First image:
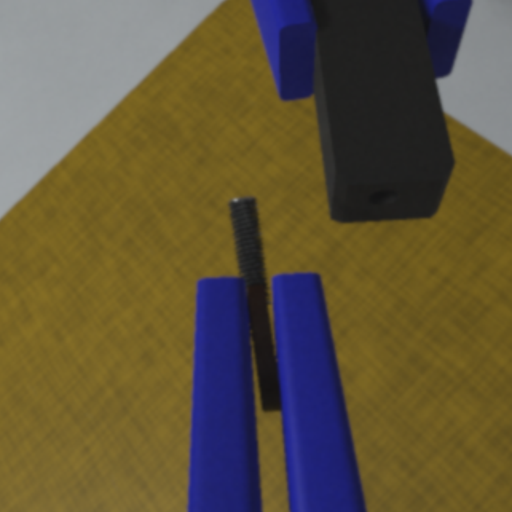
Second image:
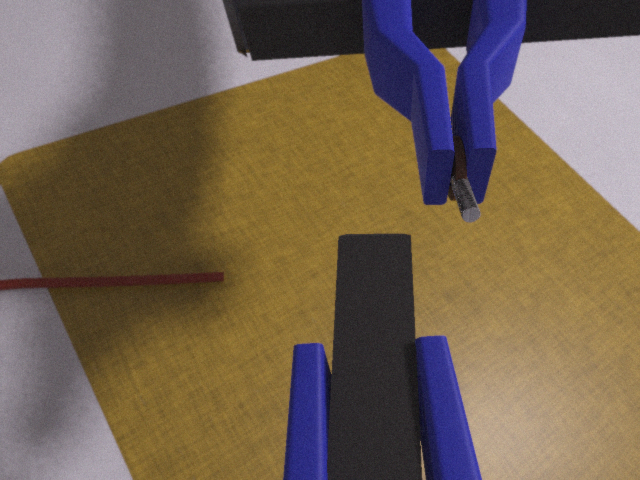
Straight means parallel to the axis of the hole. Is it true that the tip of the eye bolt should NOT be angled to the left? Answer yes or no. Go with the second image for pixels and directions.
no
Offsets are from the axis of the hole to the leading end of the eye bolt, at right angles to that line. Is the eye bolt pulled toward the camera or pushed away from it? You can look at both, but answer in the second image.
pulled
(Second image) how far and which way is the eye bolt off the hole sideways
20 mm right
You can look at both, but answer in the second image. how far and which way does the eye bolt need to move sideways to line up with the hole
20 mm left
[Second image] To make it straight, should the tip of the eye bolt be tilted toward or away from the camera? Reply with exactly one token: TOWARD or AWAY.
AWAY
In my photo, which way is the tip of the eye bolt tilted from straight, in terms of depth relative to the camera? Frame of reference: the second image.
Toward the camera
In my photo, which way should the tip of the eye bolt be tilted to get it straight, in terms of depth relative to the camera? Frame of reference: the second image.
Away from the camera
